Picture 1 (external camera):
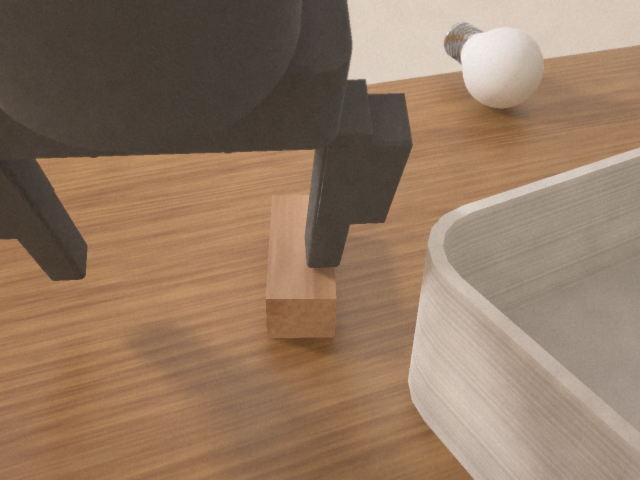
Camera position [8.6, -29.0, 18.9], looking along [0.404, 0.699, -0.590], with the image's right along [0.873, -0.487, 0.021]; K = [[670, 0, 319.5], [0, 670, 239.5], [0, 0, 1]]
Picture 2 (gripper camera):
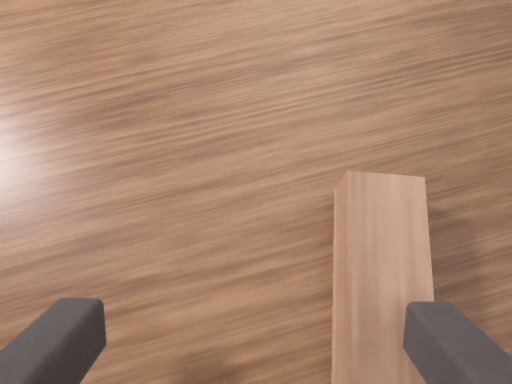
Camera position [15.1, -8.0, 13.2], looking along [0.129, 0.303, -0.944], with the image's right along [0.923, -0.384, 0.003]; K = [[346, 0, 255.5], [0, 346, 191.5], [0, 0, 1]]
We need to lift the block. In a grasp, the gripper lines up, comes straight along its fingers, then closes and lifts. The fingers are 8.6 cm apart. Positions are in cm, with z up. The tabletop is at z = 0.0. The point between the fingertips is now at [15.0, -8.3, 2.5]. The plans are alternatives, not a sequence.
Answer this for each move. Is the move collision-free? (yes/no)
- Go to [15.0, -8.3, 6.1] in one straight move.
yes
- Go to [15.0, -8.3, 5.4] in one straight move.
yes
